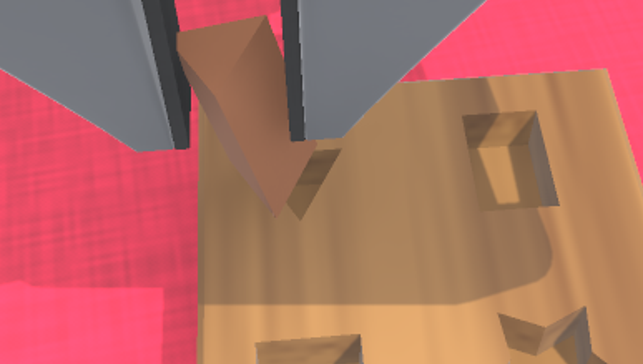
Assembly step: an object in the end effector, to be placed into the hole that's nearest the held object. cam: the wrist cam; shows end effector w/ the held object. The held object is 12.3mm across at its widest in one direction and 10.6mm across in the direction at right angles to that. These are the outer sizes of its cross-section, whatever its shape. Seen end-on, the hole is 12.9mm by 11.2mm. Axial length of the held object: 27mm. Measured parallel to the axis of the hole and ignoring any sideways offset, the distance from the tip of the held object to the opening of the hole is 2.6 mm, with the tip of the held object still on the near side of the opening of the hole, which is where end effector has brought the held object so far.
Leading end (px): (274, 174)
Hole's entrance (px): (297, 174)
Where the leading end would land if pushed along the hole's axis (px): (275, 184)
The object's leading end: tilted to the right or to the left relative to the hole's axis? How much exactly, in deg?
Right, 11 degrees
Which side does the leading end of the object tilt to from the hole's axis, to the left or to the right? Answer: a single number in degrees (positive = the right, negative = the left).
11
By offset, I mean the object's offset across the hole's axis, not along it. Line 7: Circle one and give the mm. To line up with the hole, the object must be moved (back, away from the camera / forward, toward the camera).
Back, away from the camera, 1.3 mm
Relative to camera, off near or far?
Near
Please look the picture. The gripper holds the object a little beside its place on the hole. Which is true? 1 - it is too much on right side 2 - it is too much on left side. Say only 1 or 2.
2
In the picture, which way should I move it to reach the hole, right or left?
right
